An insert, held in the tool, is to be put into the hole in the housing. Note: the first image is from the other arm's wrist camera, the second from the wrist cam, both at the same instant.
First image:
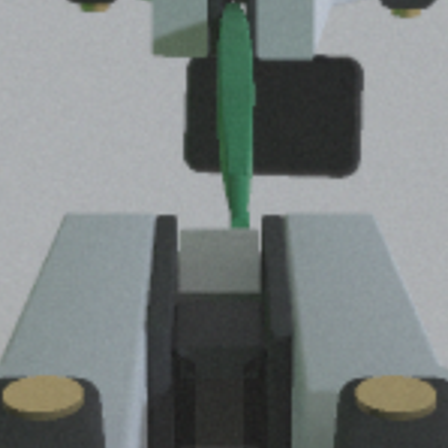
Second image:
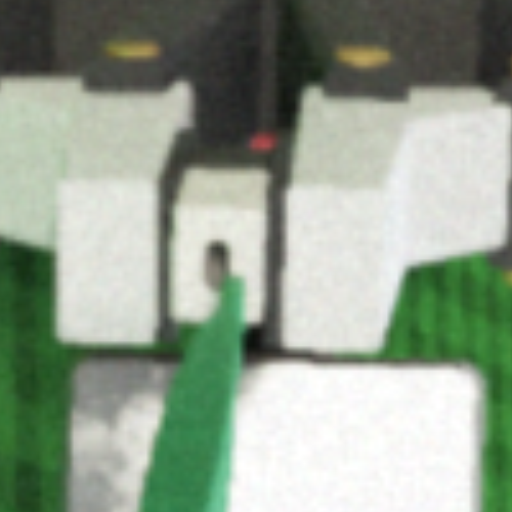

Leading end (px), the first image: (239, 236)
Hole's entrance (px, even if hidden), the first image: (219, 275)
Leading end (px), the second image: (234, 297)
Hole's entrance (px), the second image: (216, 266)
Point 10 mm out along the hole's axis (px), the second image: (208, 301)
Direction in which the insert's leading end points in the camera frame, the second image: [0.08, -0.30, 0.95]
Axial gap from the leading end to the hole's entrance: 8.2 mm
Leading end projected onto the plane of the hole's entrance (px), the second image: (240, 269)
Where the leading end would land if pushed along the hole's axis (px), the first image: (240, 273)
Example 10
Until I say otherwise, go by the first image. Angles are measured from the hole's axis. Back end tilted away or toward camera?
away
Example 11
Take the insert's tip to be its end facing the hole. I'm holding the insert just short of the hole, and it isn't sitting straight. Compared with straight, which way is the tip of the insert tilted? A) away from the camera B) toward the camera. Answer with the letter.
B
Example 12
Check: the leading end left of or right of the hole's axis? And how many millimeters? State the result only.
1.7 mm right
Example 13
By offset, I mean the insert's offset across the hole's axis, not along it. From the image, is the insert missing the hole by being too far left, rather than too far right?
No
